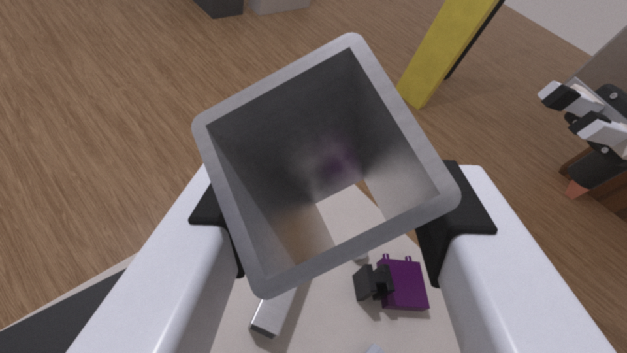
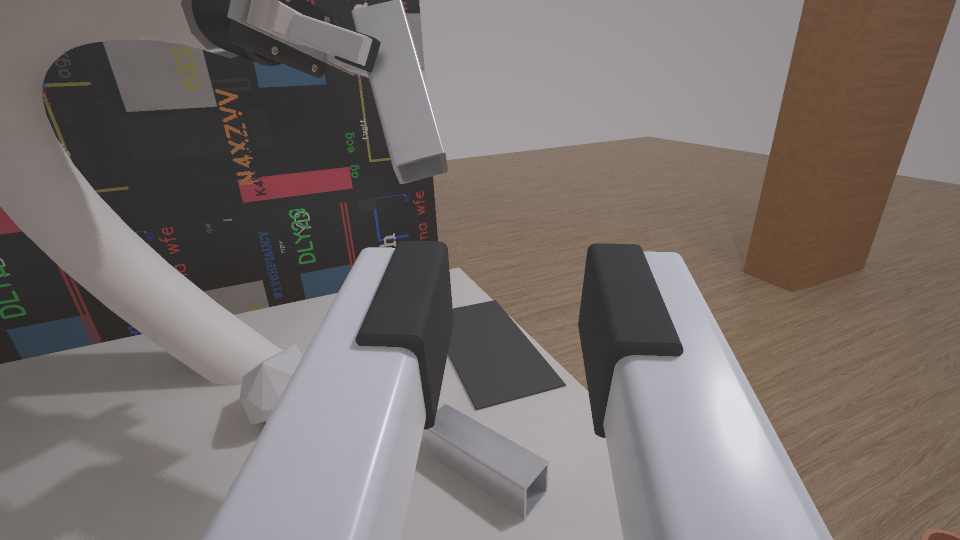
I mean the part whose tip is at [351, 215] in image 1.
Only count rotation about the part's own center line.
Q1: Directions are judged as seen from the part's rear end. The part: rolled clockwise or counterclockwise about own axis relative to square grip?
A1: counterclockwise
